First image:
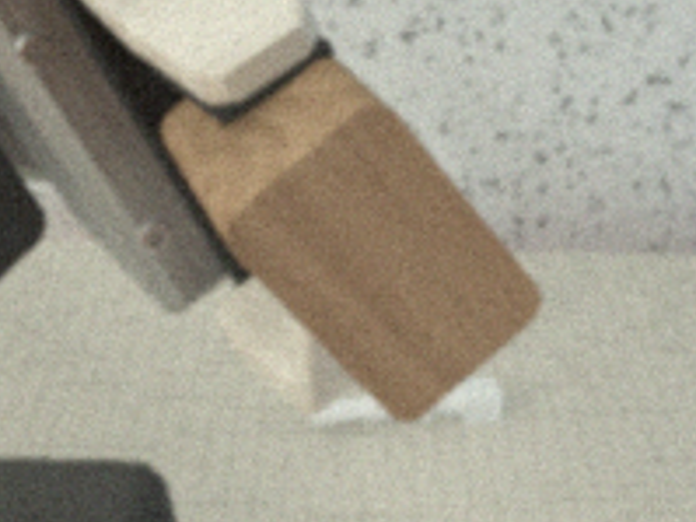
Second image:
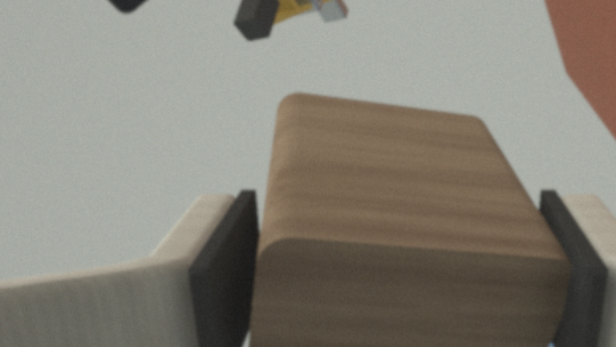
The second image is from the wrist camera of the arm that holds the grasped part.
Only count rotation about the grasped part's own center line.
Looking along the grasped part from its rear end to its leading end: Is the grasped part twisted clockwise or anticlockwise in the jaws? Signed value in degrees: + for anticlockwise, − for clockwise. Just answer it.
-11

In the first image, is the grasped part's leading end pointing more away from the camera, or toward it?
Toward

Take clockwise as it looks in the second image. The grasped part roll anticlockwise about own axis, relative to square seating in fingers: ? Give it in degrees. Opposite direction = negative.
-11

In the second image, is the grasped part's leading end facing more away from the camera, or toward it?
Away

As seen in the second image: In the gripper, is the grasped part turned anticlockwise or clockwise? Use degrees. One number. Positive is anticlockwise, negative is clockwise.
-11
